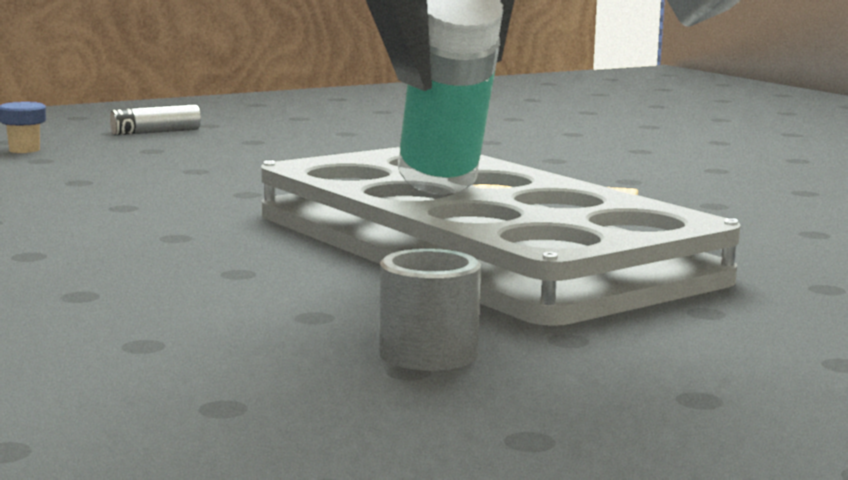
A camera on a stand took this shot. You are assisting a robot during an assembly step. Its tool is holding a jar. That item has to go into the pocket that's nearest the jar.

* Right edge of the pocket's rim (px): [451, 191]
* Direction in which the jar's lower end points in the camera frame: [-0.10, 0.76, 0.64]
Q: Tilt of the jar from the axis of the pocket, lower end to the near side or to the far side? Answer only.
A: Far side
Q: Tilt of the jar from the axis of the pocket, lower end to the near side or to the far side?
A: Far side
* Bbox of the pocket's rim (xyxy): [363, 180, 451, 199]
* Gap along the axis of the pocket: 6.3 mm
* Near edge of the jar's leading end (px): [435, 194]
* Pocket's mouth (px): [407, 190]
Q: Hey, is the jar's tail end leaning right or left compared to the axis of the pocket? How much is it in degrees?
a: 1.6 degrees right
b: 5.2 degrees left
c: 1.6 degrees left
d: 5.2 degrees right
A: d
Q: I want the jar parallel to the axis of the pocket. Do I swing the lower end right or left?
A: Right
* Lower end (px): [437, 172]
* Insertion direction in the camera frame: [-0.02, 0.97, 0.25]
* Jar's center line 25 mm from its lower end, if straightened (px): [438, 111]
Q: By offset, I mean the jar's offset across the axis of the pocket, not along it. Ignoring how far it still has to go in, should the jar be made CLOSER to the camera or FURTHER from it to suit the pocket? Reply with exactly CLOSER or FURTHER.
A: CLOSER
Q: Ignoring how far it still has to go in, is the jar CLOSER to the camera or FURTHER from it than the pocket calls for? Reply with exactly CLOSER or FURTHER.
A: FURTHER
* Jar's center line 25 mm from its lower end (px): [444, 121]
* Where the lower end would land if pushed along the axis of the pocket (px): [436, 188]
